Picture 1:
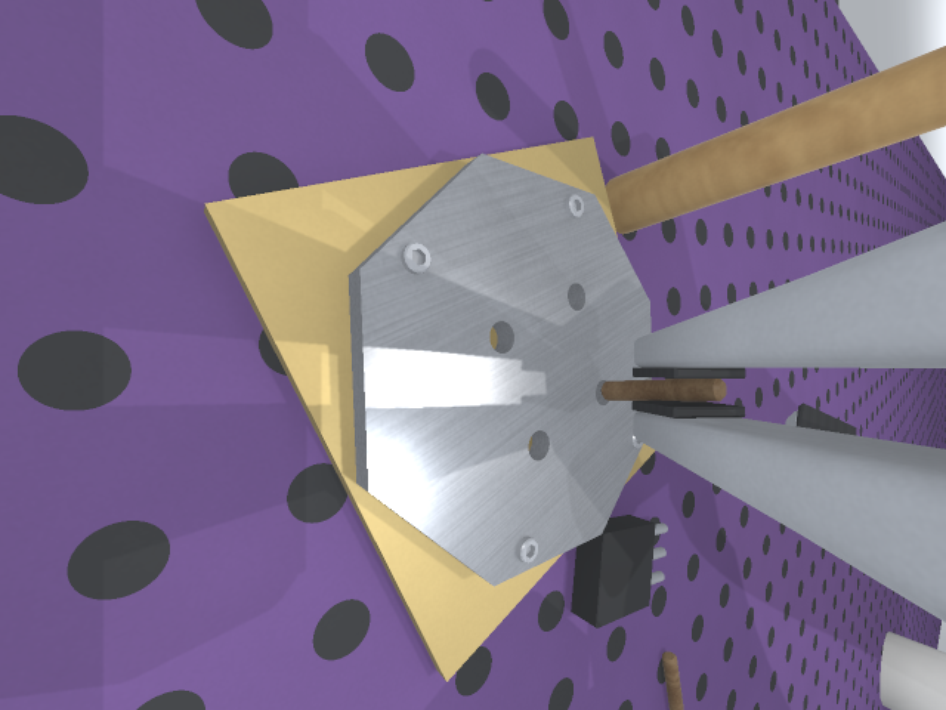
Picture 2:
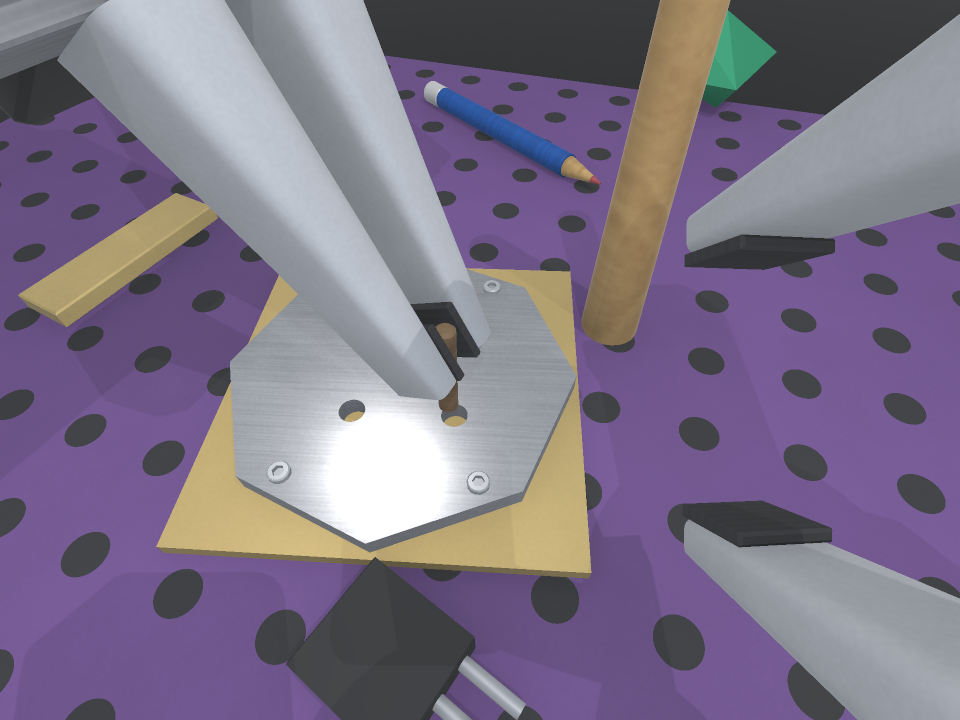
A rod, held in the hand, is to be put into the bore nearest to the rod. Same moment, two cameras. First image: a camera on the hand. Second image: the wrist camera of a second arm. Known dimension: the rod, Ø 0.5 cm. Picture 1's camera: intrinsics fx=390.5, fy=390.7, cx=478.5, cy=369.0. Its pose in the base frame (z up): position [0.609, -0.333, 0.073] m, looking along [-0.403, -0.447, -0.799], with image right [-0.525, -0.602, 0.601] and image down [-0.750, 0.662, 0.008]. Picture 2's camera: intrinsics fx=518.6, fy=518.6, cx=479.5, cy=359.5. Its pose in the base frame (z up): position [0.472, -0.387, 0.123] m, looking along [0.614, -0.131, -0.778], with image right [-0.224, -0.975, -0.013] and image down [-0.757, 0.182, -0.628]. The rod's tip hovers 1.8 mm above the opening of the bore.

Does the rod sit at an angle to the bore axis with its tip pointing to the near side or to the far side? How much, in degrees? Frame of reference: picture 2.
Near side, 3.1°
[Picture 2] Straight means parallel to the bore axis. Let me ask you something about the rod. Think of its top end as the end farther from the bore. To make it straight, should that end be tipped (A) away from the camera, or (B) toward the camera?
B
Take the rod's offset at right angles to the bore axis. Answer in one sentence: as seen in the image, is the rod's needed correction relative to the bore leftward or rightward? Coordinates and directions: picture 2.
Its needed correction is rightward.
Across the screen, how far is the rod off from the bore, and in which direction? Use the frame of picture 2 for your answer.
1.2 mm to the left
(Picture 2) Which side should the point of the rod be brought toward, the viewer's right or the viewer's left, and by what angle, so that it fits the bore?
The viewer's right, 1.9°
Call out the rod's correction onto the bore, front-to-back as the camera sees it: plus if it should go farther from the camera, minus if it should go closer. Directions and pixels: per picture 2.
-1.7 mm
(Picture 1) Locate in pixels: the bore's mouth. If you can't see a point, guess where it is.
(603, 392)
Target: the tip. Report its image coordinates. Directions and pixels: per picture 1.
(605, 390)
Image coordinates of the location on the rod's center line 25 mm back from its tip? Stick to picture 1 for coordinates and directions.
(707, 389)
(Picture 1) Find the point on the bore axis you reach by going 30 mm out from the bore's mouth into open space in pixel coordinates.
(729, 400)
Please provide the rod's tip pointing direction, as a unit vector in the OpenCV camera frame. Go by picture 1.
[-0.60, 0.05, 0.80]
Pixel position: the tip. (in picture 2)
(448, 406)
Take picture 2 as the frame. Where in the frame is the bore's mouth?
(454, 415)
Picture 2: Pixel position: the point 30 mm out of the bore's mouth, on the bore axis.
(447, 337)
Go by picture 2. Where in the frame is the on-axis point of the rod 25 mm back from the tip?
(445, 337)
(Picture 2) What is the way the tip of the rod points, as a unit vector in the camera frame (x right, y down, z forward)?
[-0.01, 0.67, 0.74]
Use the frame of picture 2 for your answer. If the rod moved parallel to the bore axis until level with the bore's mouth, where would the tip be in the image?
(449, 410)
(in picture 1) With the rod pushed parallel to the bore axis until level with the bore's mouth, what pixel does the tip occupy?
(599, 390)
